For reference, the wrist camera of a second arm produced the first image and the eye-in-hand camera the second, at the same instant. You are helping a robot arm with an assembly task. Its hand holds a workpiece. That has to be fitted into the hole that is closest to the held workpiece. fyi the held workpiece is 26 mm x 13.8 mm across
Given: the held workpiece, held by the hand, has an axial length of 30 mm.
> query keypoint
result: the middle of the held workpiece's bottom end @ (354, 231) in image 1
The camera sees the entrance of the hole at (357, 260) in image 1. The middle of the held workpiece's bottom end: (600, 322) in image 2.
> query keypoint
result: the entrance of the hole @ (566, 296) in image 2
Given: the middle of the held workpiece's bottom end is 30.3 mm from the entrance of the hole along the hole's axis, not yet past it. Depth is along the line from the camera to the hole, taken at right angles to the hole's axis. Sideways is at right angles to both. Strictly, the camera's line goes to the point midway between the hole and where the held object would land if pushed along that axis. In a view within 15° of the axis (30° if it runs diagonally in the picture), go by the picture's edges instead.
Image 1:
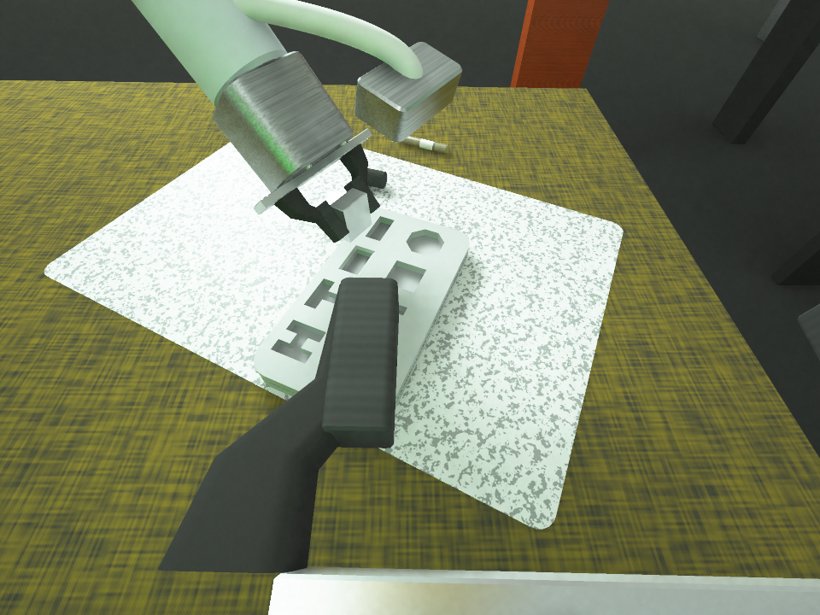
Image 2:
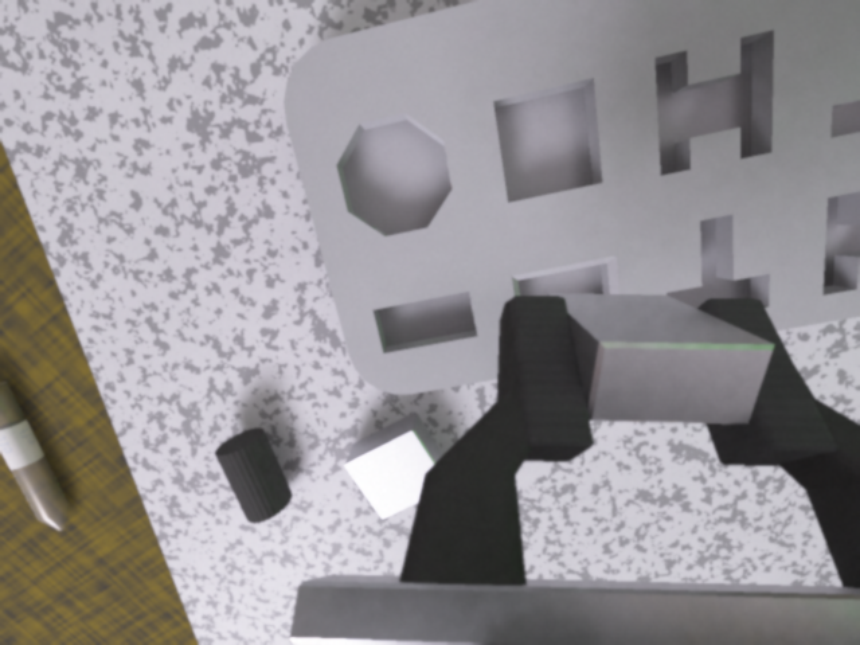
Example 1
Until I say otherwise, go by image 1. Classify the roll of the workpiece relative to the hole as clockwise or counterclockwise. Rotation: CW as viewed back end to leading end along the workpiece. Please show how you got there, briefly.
Across its leading end, its midline runs from (344, 239) to (364, 222)
Matched to the hole, that would run from (347, 240) to (362, 221)
So it's rolled about 12° clockwise
So: Clockwise
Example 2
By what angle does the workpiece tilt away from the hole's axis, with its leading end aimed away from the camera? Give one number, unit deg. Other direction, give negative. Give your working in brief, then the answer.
Leading end at (354, 231)
20 mm back along its center line: (350, 209)
If it were straight, that would be at (352, 210)
The difference has a component of 0.8 px away from the camera
At about 0.86 px/mm, that's 0.8 / 0.86 = 0.9 mm
Its back end leans asin(0.9 / 20) = 3° that way, so its leading end points towards the camera
So: -3
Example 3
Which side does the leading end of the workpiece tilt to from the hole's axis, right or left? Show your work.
Leading end at (354, 231)
20 mm back along its center line: (350, 209)
If it were straight, that would be at (352, 210)
The difference has a component of 1.9 px left
At about 1.36 px/mm, that's 1.9 / 1.36 = 1.4 mm
Its back end leans asin(1.4 / 20) = 4° that way, so its leading end points right
So: Right
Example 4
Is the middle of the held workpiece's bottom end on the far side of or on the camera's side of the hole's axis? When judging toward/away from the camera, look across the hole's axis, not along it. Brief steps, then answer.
Image 1: leading end at (354, 231), hole at (357, 260)
Image 2: leading end at (600, 322), hole at (566, 296)
Let g be the gap along the axis, d the offset away from image 1's camera, and s the offset to the right in image 1
s ≈ 1.1 mm
In image 1 it looks 22.5 mm out along the axis: 0.71 g + 0.71 d = 22.5
In image 2 it looks 1.2 mm across the axis (down is positive): 0.96 d - 0.27 s = 1.2
Solving: g = 30.1 mm, d = 1.6 mm
So: Far side
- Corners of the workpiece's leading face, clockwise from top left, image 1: (338, 237), (358, 219), (370, 225), (350, 242)
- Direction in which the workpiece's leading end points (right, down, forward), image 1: [0.06, 0.64, 0.77]
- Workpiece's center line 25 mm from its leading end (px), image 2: (662, 372)
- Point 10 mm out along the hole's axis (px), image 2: (578, 303)
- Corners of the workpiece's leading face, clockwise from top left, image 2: (549, 295), (661, 297), (649, 349), (543, 347)
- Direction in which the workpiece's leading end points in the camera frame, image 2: [0.02, -0.33, 0.94]
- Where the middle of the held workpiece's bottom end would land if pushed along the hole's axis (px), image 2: (560, 297)
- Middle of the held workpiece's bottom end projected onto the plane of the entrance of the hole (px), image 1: (358, 258)
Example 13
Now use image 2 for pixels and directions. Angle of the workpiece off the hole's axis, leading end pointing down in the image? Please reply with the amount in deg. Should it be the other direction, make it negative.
-4
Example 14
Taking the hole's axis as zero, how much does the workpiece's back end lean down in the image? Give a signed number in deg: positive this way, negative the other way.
4
